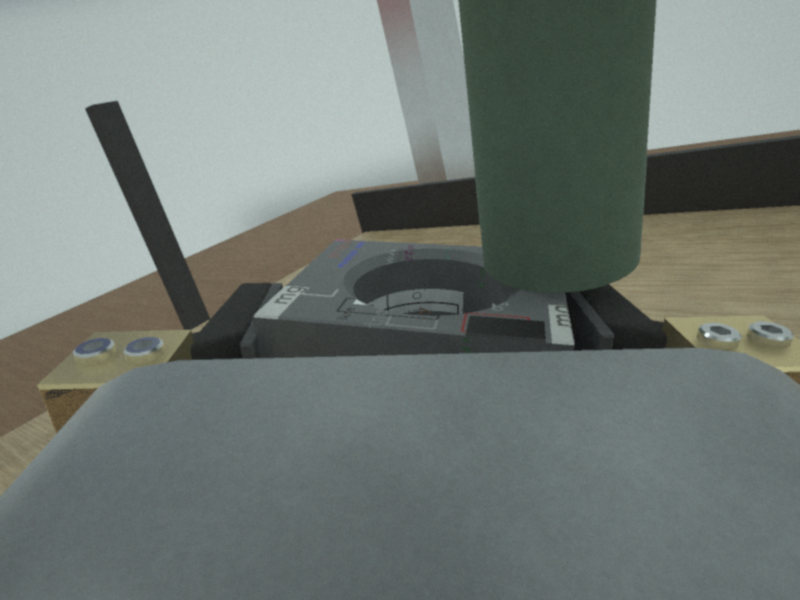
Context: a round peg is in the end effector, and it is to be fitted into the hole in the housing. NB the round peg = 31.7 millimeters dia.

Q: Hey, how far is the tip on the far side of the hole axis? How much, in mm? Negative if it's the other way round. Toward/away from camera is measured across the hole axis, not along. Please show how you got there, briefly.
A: Tip at (558, 256), hole at (431, 276)
Gap along the axis ≈ 2.7 mm
Pushed straight in, it lands at (556, 268)
Its miss has a component of 14.7 px farther from the camera
Scale that way ≈ 1.69 px/mm
Offset = 14.7 / 1.69 = 8.7 mm
=> +8.7
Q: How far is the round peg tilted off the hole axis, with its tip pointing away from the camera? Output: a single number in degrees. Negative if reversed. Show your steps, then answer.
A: If it were straight, the round peg would be seen about 71° from end-on
It's seen about 65° from end-on
Its tail end leans 71 - 65 = 6° closer to the camera, so its tip points farther from the camera
=> +6
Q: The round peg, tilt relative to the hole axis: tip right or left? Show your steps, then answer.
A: Tip at (558, 256)
30 mm back along its center line: (555, 110)
If it were straight, that would be at (575, 107)
The difference has a component of 21.7 px left
At about 5.55 px/mm, that's 21.7 / 5.55 = 3.9 mm
Its tail end leans asin(3.9 / 30) = 7° that way, so its tip points right
=> right
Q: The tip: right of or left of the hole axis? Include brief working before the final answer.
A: Tip at (558, 256), hole at (431, 276)
Gap along the axis ≈ 2.7 mm
Pushed straight in, it lands at (556, 268)
Its miss has a component of 124.7 px right
Scale that way ≈ 4.77 px/mm
Offset = 124.7 / 4.77 = 26.1 mm
=> right
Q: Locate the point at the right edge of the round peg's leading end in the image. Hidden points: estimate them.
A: (638, 251)
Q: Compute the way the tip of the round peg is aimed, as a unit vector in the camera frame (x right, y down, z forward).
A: [0.17, 0.87, 0.47]
